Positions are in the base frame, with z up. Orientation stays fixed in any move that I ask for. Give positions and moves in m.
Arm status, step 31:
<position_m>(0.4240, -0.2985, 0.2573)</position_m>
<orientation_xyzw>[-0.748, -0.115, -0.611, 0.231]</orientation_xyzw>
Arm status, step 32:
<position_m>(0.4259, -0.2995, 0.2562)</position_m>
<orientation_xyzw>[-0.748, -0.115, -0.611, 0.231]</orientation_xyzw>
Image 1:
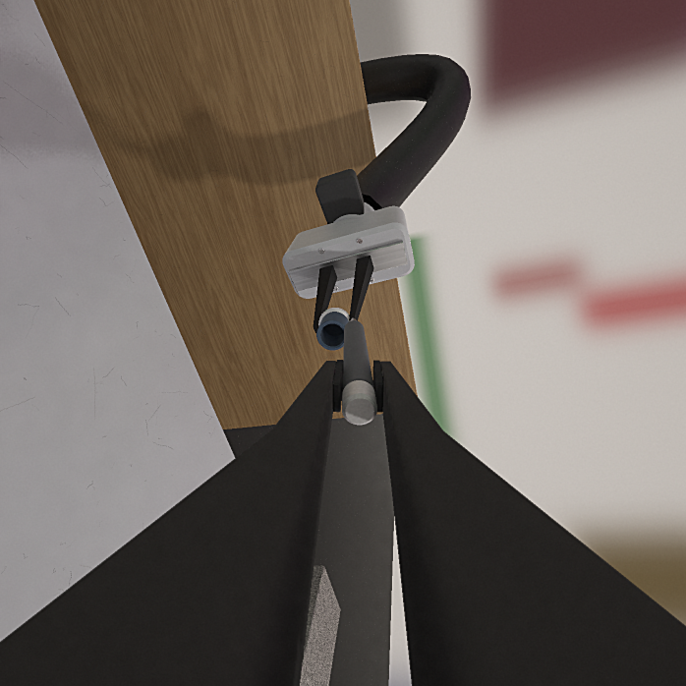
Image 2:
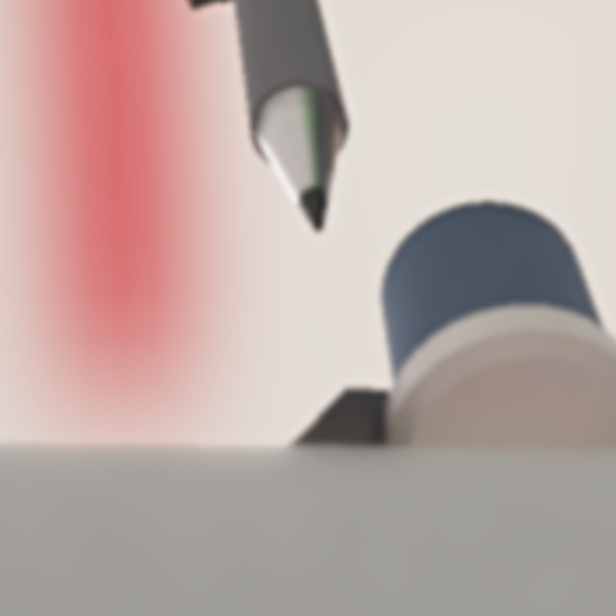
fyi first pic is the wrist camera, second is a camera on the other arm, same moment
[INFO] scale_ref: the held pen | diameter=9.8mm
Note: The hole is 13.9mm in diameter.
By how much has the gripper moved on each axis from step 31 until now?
(0.0019, -0.0010, -0.0011)

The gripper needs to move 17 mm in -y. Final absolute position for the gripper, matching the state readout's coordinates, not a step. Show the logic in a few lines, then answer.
Now at (0.4259, -0.2995, 0.2562)
Move by (0.0000, -0.0170, 0.0000)
x: 0.4259 + 0.0000 = 0.4259
y: -0.2995 - 0.0170 = -0.3165
z: 0.2562 + 0.0000 = 0.2562
Answer: (0.4259, -0.3165, 0.2562)
